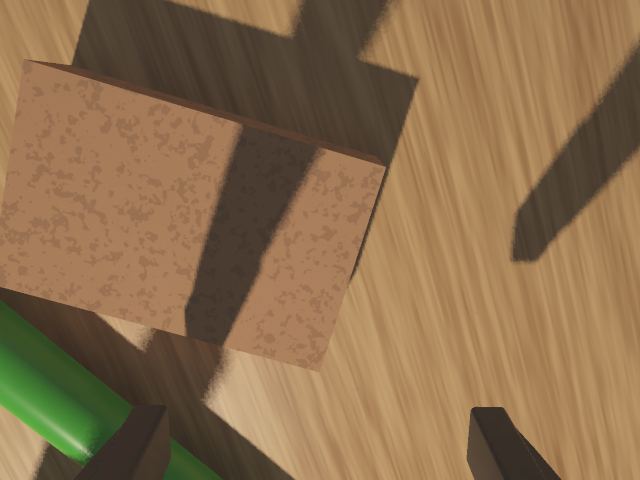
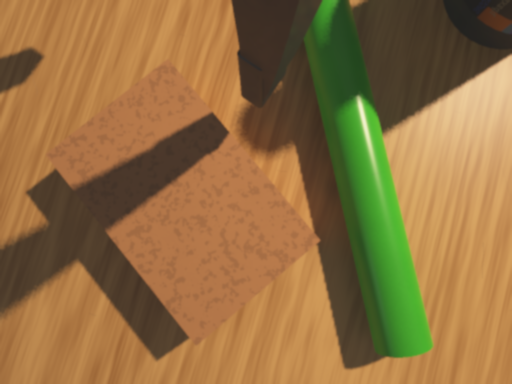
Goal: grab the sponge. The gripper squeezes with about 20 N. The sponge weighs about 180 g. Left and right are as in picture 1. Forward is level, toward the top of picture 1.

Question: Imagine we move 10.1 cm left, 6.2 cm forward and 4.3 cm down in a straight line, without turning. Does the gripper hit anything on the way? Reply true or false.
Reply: true
